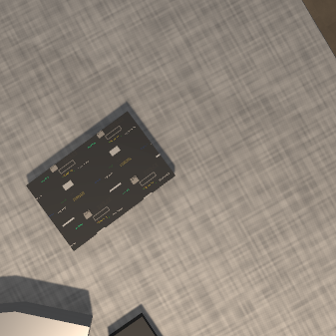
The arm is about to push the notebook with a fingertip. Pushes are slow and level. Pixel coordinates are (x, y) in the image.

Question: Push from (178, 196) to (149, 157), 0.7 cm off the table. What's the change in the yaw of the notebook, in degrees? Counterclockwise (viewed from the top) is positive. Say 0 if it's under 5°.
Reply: 25
